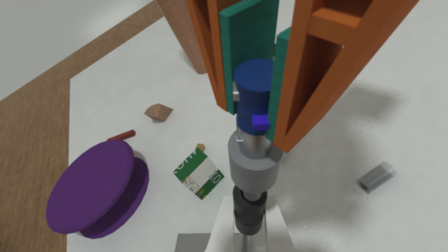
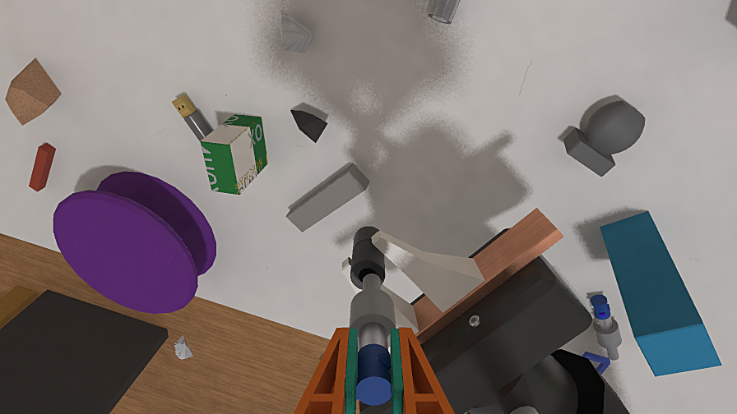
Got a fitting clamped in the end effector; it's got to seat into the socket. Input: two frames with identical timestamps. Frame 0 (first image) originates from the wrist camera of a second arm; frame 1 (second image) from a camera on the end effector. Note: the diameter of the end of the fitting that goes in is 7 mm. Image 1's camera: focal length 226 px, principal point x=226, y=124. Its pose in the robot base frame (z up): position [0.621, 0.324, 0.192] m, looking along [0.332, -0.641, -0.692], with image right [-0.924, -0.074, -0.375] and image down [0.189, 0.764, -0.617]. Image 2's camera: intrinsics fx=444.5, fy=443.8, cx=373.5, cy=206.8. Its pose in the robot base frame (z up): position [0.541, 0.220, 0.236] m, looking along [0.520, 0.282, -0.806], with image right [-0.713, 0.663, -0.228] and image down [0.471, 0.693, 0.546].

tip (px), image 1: x=252, y=192
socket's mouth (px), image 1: x=249, y=192
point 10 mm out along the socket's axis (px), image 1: x=250, y=180
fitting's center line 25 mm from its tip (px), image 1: x=254, y=158
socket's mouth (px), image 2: x=367, y=276
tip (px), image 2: x=371, y=281
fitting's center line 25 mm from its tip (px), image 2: x=372, y=320
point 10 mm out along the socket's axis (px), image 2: x=367, y=289
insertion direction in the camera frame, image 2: [0.00, -0.35, 0.94]
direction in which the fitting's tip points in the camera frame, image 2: [-0.02, -0.37, 0.93]
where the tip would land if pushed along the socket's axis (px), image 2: x=371, y=277
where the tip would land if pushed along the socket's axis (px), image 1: x=252, y=195
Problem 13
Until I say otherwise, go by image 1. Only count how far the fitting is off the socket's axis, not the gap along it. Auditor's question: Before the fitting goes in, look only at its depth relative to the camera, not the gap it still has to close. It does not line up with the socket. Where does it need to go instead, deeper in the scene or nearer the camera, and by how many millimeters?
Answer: Deeper in the scene, 1.3 mm
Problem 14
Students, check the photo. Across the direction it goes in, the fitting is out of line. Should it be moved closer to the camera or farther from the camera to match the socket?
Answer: Farther
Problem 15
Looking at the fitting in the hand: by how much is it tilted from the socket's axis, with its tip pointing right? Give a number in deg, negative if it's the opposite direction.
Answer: 0
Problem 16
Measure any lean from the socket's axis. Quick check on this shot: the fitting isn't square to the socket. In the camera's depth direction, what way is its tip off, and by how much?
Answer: Away from the camera, 2°
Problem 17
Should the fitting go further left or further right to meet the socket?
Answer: left
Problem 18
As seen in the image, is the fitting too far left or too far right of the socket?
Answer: Too far right
